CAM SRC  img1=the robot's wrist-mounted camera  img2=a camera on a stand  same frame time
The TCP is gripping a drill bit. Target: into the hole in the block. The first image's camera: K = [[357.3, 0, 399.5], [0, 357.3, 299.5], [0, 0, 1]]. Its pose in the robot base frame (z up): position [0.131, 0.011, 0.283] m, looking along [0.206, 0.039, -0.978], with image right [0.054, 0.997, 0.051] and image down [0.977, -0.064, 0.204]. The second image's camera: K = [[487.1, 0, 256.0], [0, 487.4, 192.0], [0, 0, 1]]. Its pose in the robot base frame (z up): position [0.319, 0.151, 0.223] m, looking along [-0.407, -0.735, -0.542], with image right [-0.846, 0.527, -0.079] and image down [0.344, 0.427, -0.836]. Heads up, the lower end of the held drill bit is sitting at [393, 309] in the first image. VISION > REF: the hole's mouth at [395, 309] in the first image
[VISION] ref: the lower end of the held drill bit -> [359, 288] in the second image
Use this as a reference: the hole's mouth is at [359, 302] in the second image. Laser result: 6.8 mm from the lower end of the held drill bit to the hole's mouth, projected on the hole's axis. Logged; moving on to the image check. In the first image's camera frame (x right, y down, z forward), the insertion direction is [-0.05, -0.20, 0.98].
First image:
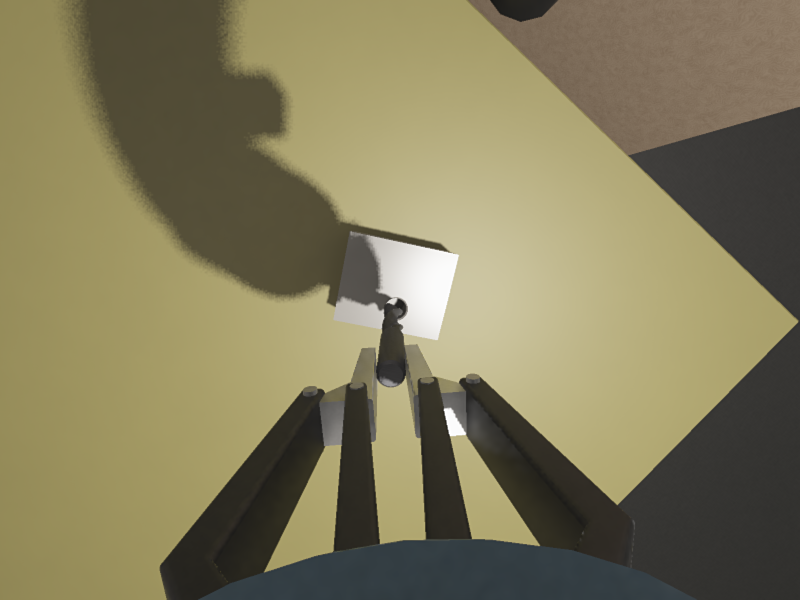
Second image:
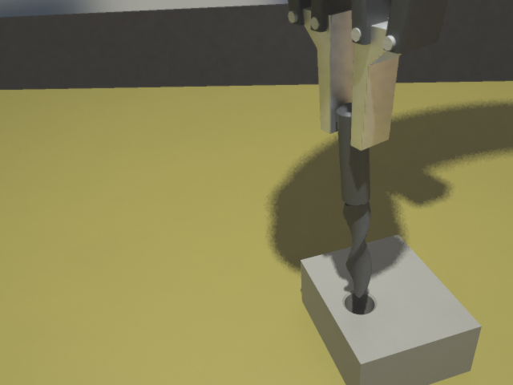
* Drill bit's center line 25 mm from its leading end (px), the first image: [392, 320]
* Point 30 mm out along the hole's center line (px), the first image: [397, 319]
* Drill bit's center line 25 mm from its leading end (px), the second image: [358, 251]
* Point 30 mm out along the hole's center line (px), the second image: [361, 258]
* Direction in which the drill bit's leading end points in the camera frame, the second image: [0.14, 0.84, 0.53]
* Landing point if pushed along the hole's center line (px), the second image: [359, 298]
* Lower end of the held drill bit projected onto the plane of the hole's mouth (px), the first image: [392, 307]

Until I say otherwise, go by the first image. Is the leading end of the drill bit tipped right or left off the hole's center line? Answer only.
Right

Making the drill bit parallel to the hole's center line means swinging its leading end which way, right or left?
Left

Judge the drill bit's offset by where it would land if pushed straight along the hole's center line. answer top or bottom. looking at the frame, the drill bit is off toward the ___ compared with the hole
top

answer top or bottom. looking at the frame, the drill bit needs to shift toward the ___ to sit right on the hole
bottom

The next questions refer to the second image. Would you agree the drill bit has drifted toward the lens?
No

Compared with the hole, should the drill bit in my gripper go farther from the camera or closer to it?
It should go closer to the camera.
